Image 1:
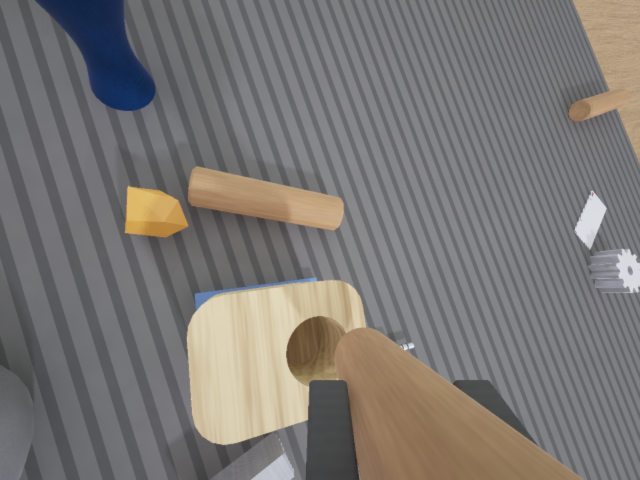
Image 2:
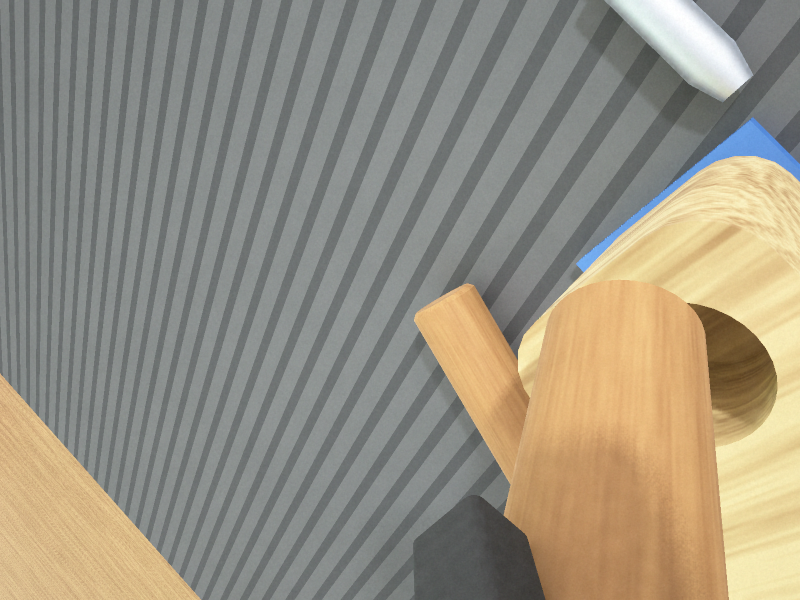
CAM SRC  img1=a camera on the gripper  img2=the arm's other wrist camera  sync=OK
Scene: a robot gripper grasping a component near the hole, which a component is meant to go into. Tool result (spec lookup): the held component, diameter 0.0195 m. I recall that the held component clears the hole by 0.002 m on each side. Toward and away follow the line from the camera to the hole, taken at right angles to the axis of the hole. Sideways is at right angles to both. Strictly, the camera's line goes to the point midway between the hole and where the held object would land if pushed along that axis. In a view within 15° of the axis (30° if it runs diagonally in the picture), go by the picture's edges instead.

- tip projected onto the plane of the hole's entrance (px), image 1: (350, 351)
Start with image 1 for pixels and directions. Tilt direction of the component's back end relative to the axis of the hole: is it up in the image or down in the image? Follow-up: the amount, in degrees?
down, 9.5°
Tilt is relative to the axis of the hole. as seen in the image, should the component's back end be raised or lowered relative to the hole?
it should be raised.
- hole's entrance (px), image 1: (319, 350)
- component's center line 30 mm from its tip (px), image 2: (607, 538)
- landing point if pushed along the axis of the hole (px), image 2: (639, 307)
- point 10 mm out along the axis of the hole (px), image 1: (330, 357)
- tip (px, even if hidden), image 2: (622, 334)
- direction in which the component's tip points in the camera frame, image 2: [0.33, -0.60, 0.73]
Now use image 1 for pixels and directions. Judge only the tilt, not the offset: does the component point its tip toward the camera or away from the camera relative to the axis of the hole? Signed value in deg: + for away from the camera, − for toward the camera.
16.8
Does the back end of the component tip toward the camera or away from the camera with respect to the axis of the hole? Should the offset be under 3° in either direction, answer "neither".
toward
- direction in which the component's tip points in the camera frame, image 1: [0.00, 0.16, 0.99]
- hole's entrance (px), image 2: (681, 377)
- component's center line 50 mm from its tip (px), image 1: (423, 448)
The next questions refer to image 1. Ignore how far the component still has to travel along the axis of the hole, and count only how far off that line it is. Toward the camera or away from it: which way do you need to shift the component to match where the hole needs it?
Toward
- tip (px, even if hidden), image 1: (364, 357)
